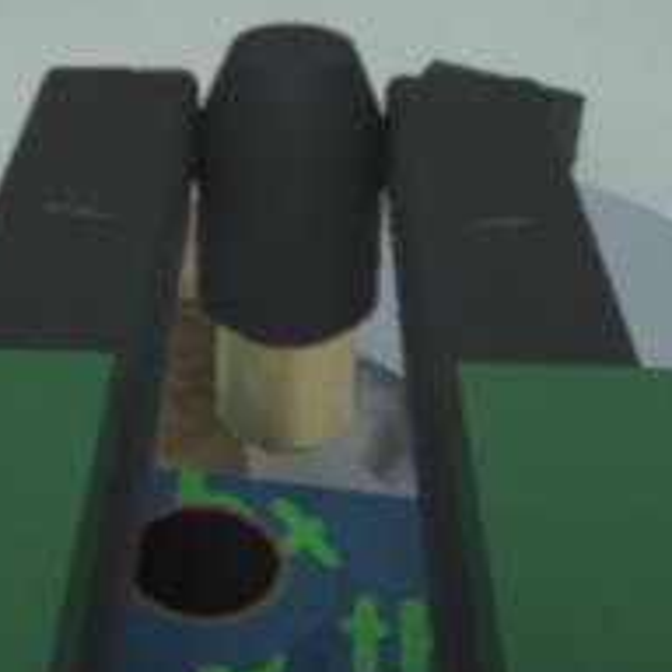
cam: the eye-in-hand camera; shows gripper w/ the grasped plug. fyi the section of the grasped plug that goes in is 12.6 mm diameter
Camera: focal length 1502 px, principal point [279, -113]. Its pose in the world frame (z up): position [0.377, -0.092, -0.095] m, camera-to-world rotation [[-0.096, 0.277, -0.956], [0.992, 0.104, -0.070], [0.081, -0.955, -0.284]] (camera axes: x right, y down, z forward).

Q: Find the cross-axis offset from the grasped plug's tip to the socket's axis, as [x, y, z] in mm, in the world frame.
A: [12.6, -5.3, 0.0]

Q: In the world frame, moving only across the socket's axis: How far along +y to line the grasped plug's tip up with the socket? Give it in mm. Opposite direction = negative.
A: -5

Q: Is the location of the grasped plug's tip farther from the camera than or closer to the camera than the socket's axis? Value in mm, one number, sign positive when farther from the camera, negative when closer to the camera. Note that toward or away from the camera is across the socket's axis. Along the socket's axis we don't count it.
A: 12

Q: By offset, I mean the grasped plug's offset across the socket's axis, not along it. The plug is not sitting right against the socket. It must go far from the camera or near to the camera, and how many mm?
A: Near to the camera, by 12 mm.

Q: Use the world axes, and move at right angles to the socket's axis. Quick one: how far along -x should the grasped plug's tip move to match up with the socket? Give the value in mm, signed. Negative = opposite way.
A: -13

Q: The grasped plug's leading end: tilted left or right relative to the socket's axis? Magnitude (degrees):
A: Right, 3°

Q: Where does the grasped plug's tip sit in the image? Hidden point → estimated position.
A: [284, 423]

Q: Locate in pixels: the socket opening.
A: [203, 560]

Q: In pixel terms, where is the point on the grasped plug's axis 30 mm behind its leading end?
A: [291, 128]

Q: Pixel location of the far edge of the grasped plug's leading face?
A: [285, 394]

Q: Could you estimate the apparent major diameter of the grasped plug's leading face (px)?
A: 94 px

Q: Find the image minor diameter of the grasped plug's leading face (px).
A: 59 px

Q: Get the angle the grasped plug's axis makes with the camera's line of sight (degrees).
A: 54°

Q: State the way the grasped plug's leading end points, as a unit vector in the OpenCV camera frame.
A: [-0.02, 0.96, 0.28]

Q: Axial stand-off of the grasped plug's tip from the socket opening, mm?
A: 6 mm

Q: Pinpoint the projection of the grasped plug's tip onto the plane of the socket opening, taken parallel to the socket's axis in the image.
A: [279, 473]
